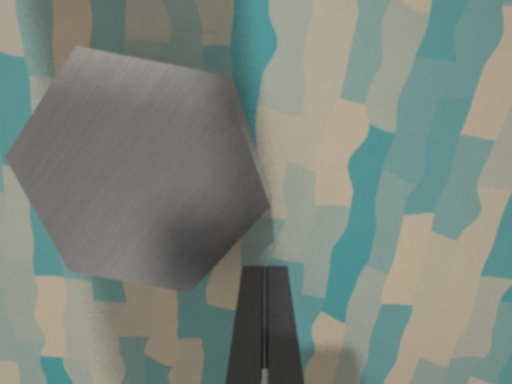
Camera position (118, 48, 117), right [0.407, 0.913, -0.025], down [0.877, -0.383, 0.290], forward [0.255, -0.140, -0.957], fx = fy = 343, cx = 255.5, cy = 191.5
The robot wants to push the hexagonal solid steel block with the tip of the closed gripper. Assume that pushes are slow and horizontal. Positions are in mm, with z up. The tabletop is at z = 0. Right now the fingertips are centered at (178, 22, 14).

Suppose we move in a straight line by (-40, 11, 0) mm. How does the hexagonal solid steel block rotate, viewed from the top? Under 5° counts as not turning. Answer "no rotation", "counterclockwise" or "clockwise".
counterclockwise

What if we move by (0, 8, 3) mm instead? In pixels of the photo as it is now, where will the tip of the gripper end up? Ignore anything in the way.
(286, 285)

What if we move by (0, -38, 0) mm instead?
(166, 323)
